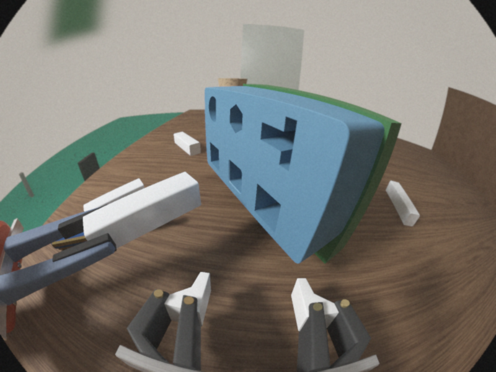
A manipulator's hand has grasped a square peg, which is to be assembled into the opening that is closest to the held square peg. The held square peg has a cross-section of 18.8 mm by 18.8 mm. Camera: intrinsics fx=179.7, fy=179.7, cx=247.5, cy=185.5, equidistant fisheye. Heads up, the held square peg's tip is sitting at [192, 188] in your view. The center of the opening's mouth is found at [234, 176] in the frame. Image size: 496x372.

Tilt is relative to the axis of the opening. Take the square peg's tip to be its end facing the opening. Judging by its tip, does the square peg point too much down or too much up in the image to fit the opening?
up

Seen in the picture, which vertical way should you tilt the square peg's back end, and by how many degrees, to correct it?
Up, 7°

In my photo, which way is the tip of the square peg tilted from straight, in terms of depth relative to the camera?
Away from the camera

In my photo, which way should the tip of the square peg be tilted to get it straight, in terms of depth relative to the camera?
Toward the camera

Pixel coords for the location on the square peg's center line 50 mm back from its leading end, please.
[123, 220]

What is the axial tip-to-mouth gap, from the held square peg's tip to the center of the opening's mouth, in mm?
32.0 mm

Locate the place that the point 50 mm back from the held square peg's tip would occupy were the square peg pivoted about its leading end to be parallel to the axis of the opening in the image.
[121, 209]

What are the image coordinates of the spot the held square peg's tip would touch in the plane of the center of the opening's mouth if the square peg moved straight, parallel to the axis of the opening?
[234, 176]
